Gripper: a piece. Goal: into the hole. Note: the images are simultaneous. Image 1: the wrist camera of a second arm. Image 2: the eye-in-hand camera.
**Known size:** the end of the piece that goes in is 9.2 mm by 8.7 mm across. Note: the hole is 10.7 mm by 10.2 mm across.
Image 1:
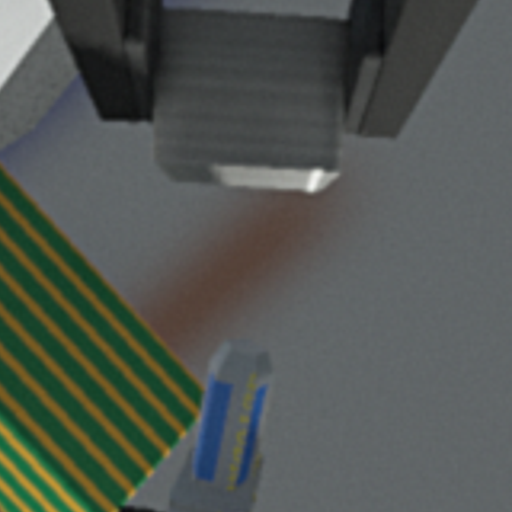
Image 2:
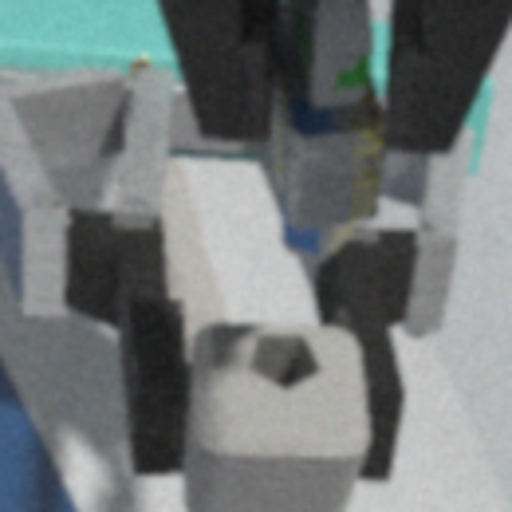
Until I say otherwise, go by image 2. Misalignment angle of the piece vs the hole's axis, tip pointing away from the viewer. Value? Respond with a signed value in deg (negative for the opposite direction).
11
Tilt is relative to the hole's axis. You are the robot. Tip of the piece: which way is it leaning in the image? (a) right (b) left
a
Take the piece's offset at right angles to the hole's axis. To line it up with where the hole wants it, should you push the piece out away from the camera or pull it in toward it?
Pull in
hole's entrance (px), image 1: (248, 184)
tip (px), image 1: (245, 346)
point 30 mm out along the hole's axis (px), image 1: (235, 402)
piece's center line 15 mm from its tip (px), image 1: (225, 445)
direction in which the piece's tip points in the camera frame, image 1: [0.19, -0.93, -0.32]
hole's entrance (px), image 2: (284, 359)
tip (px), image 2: (313, 246)
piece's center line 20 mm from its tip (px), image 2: (318, 149)
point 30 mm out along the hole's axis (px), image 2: (316, 208)
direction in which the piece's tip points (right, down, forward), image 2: [-0.06, 0.46, 0.88]
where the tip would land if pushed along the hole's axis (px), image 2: (290, 352)
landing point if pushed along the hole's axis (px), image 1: (255, 185)
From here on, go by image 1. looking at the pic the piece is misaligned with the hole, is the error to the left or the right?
to the right
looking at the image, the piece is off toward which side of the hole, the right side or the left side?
the right side
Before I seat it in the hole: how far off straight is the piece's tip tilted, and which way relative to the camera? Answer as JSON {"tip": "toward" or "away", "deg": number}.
{"tip": "toward", "deg": 9}
